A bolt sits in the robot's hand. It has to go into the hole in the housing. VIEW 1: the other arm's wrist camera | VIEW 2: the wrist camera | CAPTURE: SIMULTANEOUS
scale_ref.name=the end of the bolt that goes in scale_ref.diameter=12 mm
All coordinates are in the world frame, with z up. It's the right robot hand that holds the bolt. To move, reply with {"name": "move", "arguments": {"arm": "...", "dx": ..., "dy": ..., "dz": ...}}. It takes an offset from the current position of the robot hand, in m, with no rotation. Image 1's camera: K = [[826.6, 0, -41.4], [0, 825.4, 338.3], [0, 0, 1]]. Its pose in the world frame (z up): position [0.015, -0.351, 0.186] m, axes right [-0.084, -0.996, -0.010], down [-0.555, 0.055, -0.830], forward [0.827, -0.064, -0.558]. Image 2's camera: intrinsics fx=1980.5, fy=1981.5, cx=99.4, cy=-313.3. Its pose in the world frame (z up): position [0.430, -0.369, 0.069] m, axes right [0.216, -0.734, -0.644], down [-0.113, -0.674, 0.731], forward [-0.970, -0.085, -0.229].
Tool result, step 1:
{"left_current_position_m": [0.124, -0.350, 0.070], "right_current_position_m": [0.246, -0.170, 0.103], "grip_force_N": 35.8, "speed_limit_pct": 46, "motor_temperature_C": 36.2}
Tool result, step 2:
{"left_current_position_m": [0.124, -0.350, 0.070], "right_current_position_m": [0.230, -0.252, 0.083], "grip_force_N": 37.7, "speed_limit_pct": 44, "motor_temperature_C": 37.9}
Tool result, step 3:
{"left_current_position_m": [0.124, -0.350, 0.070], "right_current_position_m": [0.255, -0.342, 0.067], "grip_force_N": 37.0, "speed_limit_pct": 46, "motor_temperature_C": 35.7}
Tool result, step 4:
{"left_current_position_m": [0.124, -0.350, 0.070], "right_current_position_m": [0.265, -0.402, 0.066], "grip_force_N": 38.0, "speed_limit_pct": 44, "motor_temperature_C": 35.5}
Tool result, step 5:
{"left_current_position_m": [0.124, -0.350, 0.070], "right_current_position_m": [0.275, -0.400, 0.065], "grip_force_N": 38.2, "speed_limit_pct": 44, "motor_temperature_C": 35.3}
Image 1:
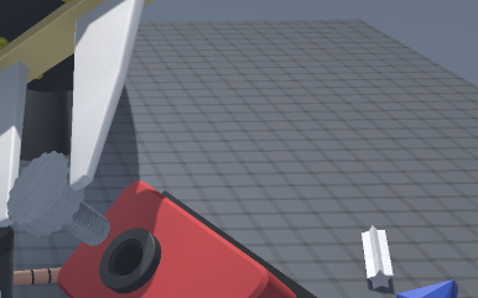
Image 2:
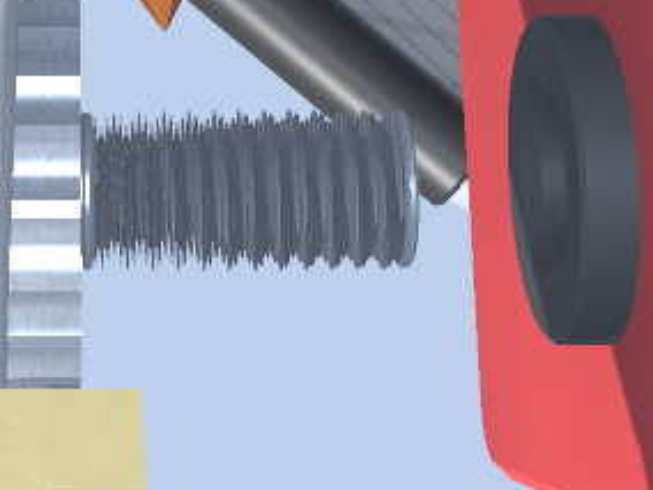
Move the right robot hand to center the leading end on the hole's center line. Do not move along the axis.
{"name": "move", "arguments": {"arm": "right", "dx": -0.007, "dy": -0.001, "dz": -0.001}}
